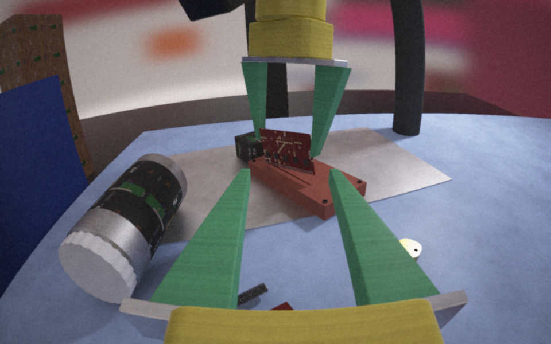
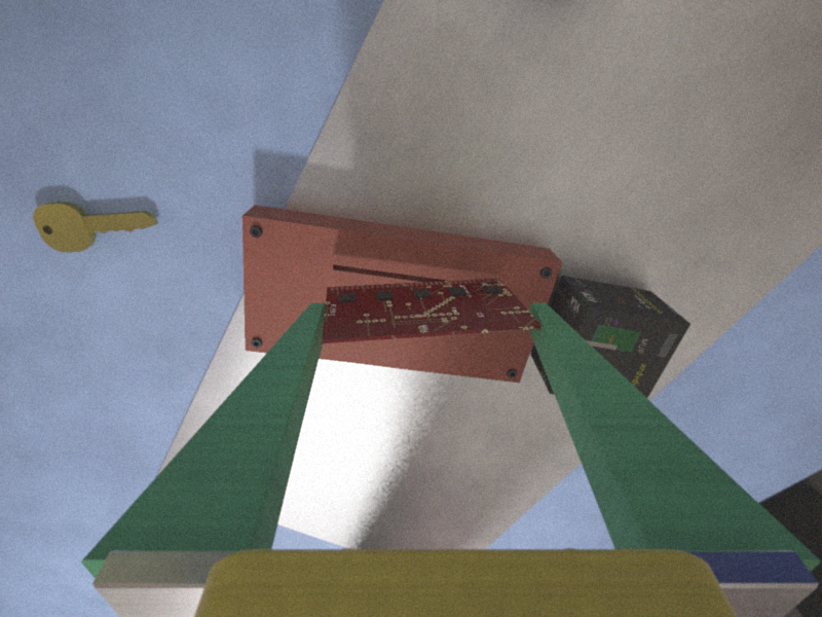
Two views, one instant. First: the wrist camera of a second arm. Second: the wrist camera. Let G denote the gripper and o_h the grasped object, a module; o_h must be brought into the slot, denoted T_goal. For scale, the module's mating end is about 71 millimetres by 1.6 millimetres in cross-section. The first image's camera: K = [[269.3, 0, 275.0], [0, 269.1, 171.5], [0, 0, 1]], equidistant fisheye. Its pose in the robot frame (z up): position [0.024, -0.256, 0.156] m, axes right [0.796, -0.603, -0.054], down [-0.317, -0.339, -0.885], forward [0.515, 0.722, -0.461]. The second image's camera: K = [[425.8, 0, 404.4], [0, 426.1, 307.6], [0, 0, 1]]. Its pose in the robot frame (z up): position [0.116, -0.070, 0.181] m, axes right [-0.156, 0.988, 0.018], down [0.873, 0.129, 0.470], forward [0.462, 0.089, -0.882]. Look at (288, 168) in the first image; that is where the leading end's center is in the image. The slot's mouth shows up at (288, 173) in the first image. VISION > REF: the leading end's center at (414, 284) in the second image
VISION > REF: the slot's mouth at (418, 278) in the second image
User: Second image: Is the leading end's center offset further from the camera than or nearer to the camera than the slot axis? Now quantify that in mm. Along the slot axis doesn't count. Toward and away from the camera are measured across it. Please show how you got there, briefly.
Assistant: The second image: leading end at (414, 284), slot at (418, 278)
The first image: leading end at (288, 168), slot at (288, 173)
Let g be the gap along the axis, d the offset away from the second image's camera, and s the offset to the right in the second image
s ≈ -1.6 mm
In the second image it looks 2.0 mm out along the axis: 0.41 g + 0.91 d + 0.01 s = 2.0
In the first image it looks 4.4 mm out along the axis: 0.88 g + 0.38 d + 0.28 s = 4.4
Solving: g = 5.7 mm, d = -0.3 mm
=> 0.3 mm nearer
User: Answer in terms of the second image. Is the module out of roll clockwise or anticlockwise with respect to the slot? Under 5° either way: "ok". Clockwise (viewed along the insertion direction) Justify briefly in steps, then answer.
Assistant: Across its leading end, its midline runs from (330, 288) to (495, 279)
Matched to the slot, that would run from (330, 275) to (493, 291)
So it's rolled about 9° anticlockwise
=> Anticlockwise
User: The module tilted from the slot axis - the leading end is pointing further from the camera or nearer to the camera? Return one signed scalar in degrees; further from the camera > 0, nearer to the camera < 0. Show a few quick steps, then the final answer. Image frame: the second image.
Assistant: If it were straight, the module would be seen about 25° from end-on
It's seen about 23° from end-on
Its tail end leans 25 - 23 = 2° nearer to the camera, so its leading end points further from the camera
=> +2
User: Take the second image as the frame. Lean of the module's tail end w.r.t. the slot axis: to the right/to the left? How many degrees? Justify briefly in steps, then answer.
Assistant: Leading end at (414, 284)
30 mm back along its center line: (427, 315)
If it were straight, that would be at (418, 320)
The difference has a component of 10.0 px to the right
At about 2.88 px/mm, that's 10.0 / 2.88 = 3.5 mm
Its tail end leans asin(3.5 / 30) = 7° that way, so its leading end points to the left
=> 7° right
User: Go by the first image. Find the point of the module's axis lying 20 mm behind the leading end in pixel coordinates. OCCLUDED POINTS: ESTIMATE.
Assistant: (286, 152)
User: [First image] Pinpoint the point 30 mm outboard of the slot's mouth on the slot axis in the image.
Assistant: (287, 147)
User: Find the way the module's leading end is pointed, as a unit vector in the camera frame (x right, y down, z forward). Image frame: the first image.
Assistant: [0.17, 0.89, 0.43]
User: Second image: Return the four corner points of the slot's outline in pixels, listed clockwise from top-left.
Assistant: (334, 264), (499, 287), (498, 292), (334, 270)
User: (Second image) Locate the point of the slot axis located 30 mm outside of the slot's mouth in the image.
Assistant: (421, 313)
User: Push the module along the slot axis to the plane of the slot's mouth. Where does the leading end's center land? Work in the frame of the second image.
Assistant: (414, 278)
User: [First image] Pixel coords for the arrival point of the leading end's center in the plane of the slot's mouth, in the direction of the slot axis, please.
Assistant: (289, 173)
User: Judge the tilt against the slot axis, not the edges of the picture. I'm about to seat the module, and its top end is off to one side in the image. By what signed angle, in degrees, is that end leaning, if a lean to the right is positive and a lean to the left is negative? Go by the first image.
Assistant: -7°
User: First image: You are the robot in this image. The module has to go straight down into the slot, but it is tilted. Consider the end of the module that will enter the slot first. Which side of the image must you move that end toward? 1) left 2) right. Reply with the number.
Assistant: 1
